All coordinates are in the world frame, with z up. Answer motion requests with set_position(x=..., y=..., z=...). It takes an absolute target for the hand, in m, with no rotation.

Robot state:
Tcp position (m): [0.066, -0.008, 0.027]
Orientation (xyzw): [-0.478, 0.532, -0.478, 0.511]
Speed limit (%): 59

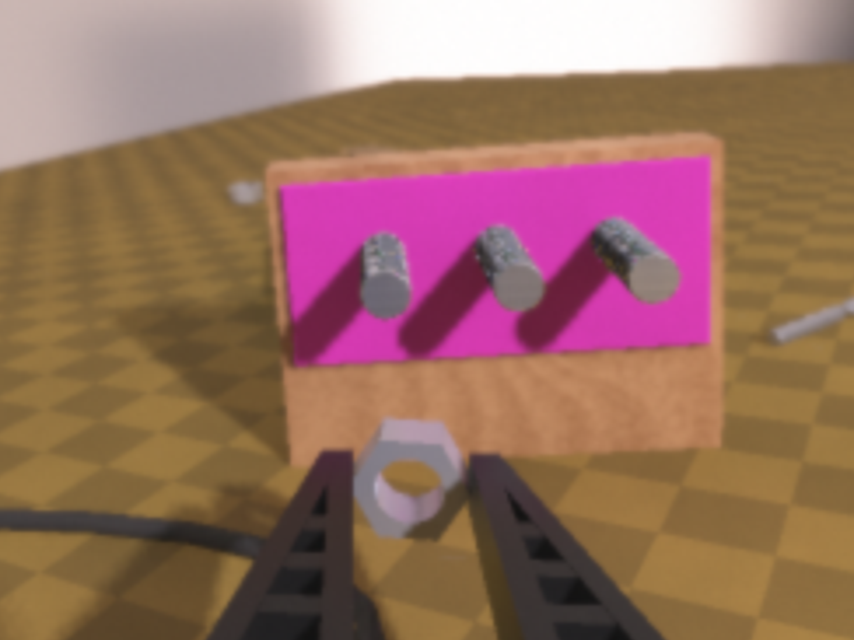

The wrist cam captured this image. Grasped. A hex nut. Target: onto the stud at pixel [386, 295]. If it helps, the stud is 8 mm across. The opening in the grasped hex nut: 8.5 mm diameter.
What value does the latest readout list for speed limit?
59%
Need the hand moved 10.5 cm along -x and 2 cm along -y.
set_position(x=-0.039, y=-0.028, z=0.027)
